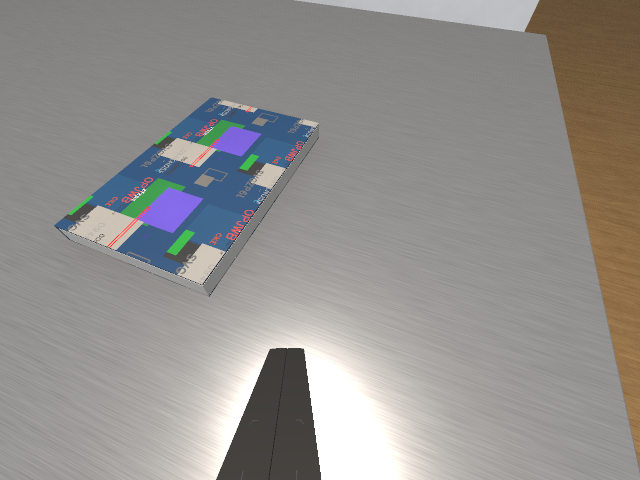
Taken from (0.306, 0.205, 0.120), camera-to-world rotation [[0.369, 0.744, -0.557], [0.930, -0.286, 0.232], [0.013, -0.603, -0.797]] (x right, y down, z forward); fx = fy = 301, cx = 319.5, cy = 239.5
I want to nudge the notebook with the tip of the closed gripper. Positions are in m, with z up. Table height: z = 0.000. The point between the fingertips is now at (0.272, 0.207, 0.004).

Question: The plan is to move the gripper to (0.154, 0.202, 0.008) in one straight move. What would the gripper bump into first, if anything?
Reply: The notebook

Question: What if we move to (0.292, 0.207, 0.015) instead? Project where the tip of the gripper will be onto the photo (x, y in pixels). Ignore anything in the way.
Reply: (305, 412)

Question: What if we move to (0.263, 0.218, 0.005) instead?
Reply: (306, 324)

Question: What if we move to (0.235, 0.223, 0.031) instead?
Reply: (290, 227)

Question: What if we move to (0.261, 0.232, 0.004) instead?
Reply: (336, 311)

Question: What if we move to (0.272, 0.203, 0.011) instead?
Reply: (273, 357)
